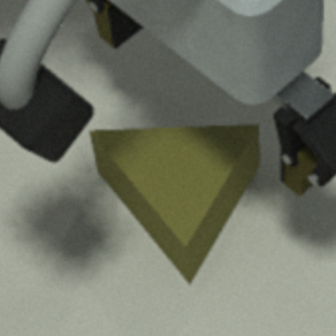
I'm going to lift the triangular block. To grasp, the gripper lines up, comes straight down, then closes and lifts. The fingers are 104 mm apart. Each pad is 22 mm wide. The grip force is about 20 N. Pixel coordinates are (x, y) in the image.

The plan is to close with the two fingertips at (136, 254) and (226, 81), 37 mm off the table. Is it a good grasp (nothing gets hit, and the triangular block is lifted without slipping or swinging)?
No
